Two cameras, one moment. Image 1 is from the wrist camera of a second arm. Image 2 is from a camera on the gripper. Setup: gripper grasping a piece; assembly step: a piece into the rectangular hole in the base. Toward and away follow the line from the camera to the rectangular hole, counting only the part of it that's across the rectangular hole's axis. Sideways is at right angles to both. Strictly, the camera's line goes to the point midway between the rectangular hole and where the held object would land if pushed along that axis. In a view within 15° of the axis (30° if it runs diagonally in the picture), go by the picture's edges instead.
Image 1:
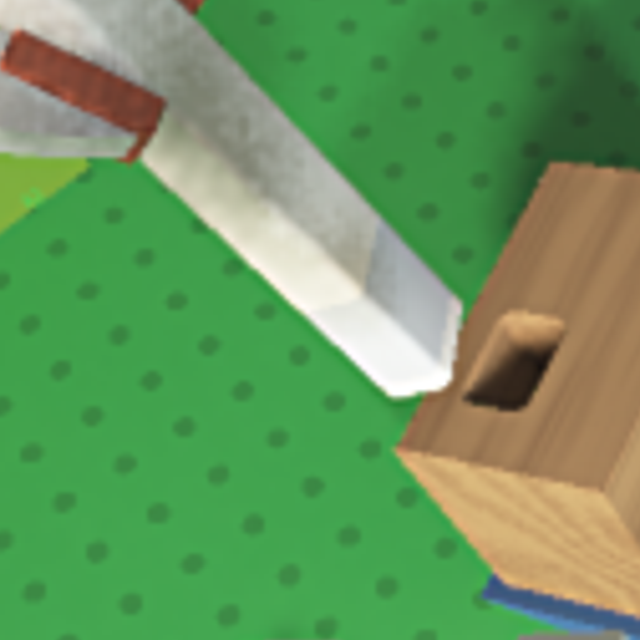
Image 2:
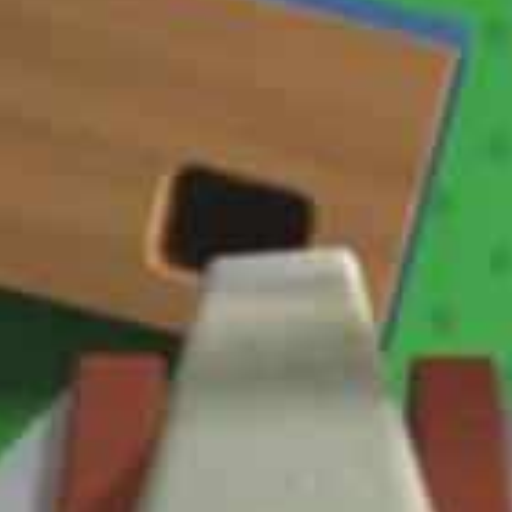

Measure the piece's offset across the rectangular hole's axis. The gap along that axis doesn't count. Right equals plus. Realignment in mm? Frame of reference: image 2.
-5 mm

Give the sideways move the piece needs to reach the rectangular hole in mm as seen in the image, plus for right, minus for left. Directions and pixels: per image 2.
-5 mm

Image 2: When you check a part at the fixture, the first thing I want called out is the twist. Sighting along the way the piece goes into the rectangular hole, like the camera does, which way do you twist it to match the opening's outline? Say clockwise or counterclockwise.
clockwise

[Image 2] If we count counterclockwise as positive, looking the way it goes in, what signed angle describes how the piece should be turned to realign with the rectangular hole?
-19°

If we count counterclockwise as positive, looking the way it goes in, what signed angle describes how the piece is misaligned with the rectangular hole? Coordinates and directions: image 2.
19°

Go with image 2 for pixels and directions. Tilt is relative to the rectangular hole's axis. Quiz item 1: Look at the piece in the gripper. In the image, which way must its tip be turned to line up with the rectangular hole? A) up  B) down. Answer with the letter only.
B

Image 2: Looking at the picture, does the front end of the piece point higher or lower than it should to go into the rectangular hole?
higher

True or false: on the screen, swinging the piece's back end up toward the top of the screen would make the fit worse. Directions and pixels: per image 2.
False

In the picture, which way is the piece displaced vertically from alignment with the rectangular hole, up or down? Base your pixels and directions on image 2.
Down

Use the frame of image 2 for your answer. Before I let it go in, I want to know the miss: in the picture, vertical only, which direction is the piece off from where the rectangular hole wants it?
Down

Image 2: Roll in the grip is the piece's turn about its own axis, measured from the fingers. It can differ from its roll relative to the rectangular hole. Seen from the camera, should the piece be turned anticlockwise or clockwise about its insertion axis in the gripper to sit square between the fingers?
Clockwise

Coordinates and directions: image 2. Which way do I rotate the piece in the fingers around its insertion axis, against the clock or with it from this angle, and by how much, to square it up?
With the clock, 4°

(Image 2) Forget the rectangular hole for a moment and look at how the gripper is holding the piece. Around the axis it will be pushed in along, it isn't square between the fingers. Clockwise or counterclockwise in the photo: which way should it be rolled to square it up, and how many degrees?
clockwise, 4 degrees

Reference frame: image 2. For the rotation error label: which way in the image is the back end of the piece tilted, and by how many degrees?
Right, 2°

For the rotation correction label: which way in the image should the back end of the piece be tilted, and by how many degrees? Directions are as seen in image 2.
Left, 2°

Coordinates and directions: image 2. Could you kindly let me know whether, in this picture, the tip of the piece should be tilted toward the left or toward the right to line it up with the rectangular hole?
The tip should be tilted toward the right.
